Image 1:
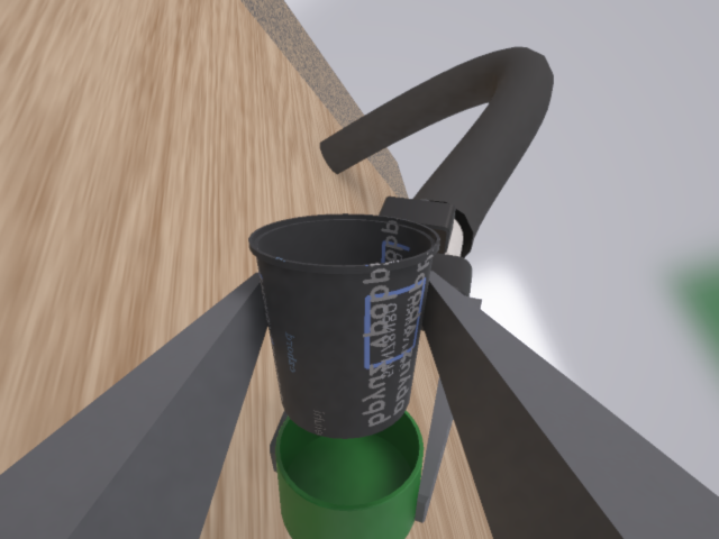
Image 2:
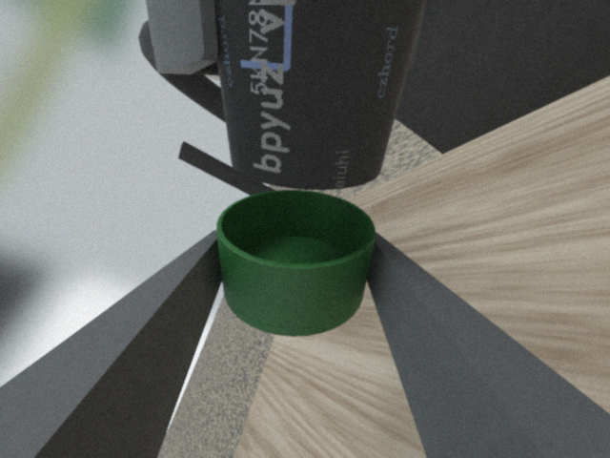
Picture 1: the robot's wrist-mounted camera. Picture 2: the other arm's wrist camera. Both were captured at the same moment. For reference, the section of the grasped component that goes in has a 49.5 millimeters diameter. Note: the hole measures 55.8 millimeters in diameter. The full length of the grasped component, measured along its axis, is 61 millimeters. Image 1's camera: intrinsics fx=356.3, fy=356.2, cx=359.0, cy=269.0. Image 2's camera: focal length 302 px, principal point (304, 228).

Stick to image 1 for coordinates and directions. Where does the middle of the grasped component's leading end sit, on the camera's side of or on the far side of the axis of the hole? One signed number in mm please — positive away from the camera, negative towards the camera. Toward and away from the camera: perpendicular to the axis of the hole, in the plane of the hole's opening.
+2

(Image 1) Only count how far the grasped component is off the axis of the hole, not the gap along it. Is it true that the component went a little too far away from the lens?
Yes

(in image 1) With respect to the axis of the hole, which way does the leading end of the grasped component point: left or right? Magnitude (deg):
0.4° right

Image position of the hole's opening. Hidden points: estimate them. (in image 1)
(349, 437)

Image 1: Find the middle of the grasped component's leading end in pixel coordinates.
(346, 387)

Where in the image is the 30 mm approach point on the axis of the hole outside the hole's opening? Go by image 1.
(350, 377)

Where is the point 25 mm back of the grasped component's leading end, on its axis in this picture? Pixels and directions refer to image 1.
(345, 331)

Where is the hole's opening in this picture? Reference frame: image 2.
(296, 219)

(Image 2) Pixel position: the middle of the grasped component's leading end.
(306, 161)

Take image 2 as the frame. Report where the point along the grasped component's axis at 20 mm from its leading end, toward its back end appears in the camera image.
(310, 96)

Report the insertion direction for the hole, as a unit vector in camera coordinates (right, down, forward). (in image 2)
[-0.05, 0.86, 0.50]

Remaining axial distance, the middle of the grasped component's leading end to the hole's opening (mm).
23 mm

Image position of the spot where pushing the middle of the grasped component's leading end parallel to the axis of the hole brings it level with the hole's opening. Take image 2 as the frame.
(303, 222)

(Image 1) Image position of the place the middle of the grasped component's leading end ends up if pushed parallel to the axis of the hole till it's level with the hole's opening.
(345, 433)

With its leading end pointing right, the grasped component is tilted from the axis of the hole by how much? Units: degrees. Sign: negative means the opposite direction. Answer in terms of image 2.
-0.4
